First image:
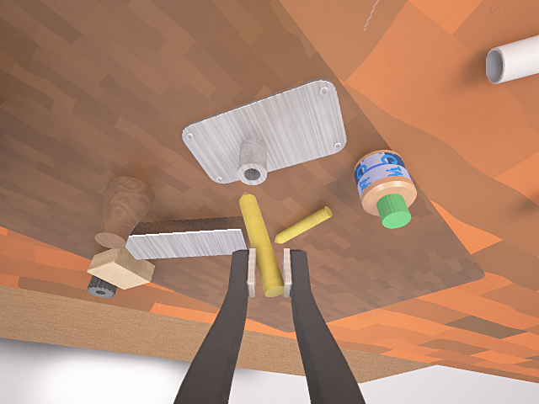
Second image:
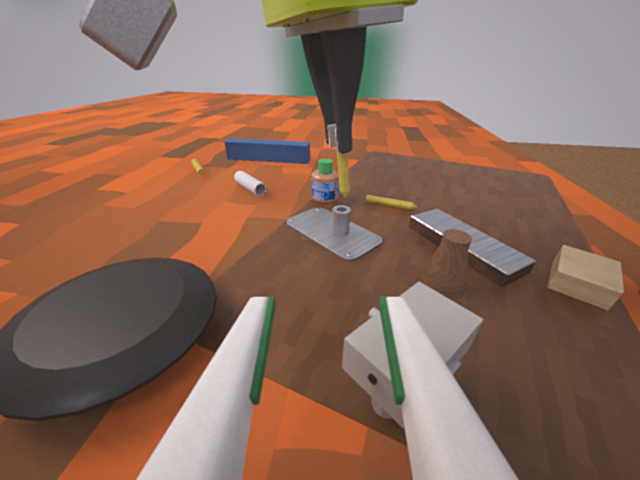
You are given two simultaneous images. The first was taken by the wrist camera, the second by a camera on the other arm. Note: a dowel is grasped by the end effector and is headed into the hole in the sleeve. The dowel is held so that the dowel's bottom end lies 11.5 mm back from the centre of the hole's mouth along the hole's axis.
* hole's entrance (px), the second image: x=341, y=209
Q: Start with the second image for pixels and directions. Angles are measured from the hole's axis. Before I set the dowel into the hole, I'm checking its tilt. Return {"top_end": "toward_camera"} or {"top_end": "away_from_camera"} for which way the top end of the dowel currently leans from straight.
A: {"top_end": "away_from_camera"}
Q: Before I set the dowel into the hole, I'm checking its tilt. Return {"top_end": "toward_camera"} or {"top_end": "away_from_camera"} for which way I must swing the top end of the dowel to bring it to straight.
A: {"top_end": "toward_camera"}
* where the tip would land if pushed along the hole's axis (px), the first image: x=246, y=176
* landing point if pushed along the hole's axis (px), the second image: x=344, y=210
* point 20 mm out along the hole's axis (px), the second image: x=342, y=186
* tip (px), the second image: x=345, y=197
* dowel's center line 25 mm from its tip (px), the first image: x=258, y=234
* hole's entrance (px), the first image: x=252, y=174
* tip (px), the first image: x=245, y=193
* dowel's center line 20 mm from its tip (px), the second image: x=343, y=171
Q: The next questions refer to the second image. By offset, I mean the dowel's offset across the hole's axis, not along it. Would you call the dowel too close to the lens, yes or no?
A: Yes
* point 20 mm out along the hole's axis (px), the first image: x=250, y=205
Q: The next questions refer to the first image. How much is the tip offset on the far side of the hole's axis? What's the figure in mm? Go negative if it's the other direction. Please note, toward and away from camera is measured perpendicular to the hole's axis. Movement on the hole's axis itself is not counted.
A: 1.6
